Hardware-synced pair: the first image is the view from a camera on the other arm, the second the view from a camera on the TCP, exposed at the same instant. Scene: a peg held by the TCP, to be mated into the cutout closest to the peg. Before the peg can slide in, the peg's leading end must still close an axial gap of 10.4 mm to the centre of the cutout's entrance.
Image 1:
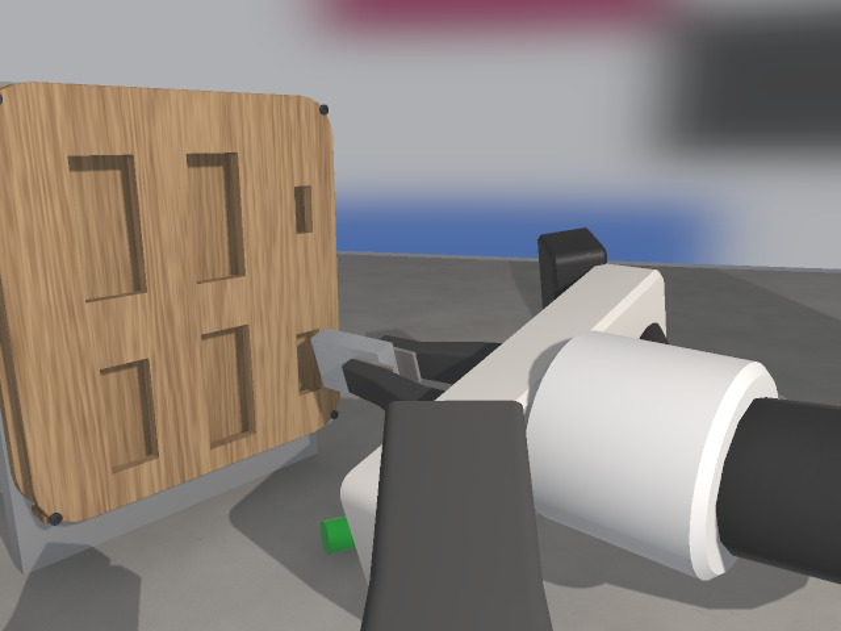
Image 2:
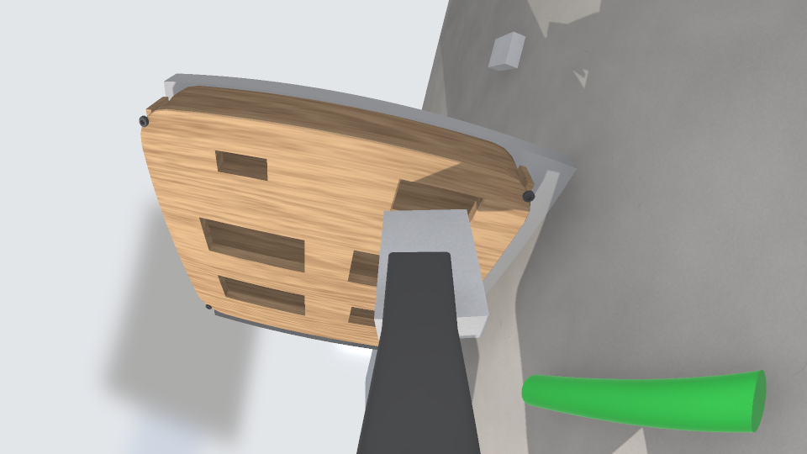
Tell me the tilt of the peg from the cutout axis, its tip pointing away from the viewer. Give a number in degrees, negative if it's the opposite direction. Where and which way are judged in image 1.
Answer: -4
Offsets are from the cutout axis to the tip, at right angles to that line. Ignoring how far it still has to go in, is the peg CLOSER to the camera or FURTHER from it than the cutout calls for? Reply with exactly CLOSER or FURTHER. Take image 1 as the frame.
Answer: CLOSER
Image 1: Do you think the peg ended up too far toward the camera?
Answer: Yes
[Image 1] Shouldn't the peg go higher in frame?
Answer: No
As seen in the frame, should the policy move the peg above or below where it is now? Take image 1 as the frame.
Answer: Below
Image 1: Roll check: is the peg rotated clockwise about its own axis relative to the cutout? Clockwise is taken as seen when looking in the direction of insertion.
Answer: No
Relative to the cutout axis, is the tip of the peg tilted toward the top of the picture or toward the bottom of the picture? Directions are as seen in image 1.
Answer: Down
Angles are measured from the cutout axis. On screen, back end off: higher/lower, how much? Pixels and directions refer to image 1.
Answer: Higher, 2°
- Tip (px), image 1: (324, 357)
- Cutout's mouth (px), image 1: (310, 362)
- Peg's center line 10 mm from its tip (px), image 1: (340, 361)
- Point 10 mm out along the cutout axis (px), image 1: (324, 367)
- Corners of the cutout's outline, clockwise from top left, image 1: (297, 335), (320, 329), (322, 389), (300, 396)
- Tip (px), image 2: (425, 222)
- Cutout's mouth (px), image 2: (437, 204)
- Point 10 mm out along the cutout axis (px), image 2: (438, 224)
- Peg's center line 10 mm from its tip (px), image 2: (426, 243)
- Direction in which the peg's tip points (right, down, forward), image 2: [0.01, -0.65, 0.76]
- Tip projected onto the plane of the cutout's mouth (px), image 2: (424, 201)
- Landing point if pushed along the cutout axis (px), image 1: (310, 353)
